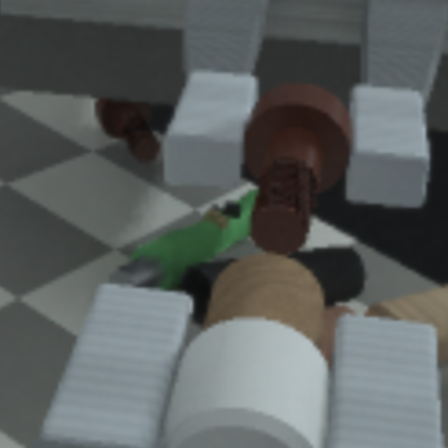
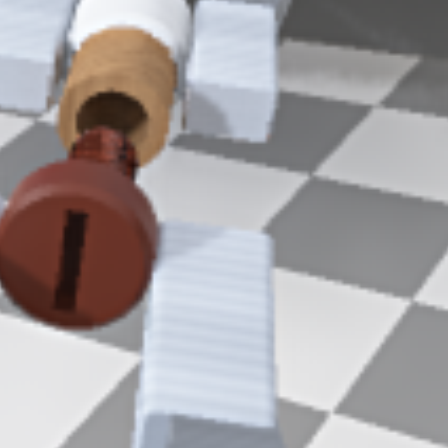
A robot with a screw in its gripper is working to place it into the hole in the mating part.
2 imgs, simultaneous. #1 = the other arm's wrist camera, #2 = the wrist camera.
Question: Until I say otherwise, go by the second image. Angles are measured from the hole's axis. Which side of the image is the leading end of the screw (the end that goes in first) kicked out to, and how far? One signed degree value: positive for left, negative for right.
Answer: -2.2°

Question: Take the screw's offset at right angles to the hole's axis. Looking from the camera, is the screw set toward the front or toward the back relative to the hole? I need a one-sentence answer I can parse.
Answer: It is set toward the front.

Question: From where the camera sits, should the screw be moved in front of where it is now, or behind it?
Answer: behind

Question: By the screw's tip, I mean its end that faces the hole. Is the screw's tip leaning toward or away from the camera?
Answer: It's leaning away from the camera.

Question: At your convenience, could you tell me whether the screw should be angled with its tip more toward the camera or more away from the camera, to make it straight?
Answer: Toward

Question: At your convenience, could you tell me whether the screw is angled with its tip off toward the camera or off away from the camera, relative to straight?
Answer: Away
